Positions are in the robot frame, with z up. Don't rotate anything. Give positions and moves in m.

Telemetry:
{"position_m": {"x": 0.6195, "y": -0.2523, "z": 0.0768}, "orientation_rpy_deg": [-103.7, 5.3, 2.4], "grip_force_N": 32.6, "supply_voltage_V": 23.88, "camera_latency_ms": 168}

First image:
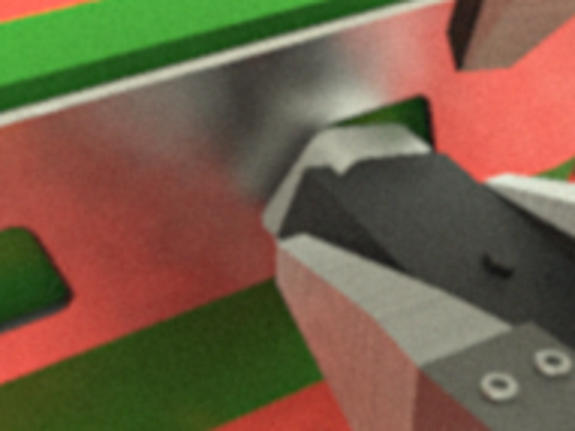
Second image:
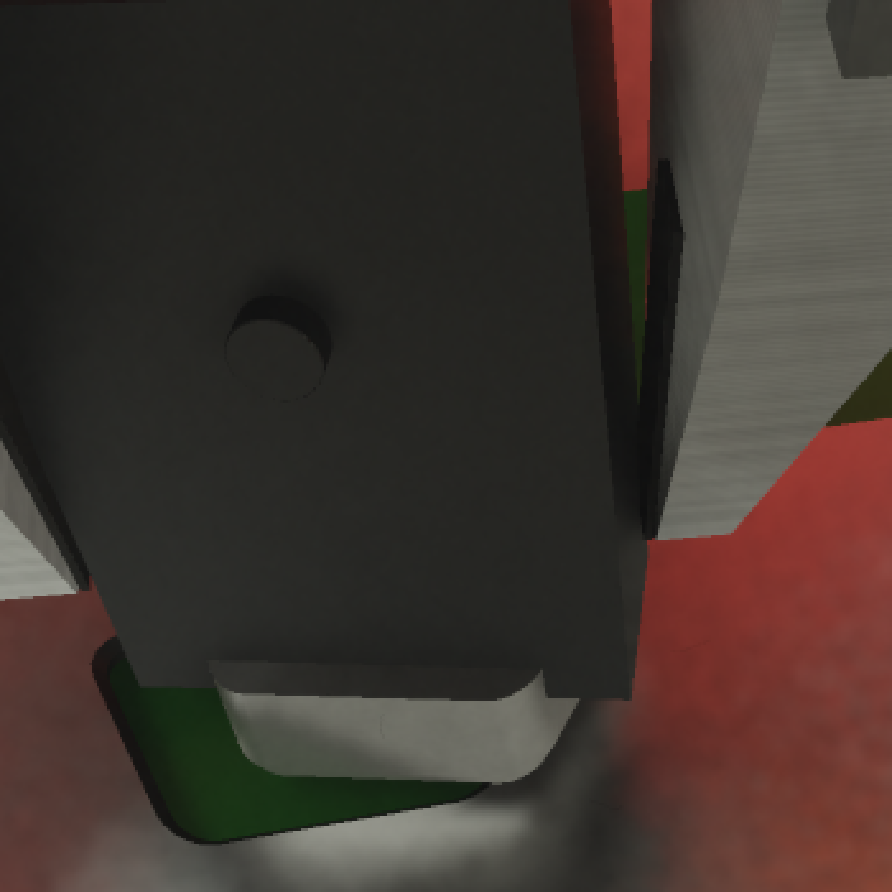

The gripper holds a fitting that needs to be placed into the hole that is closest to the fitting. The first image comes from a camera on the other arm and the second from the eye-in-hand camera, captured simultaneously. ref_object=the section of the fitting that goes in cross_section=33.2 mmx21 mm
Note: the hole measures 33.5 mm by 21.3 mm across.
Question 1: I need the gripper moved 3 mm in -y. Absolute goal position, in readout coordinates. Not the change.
{"x": 0.6195, "y": -0.2553, "z": 0.0768}
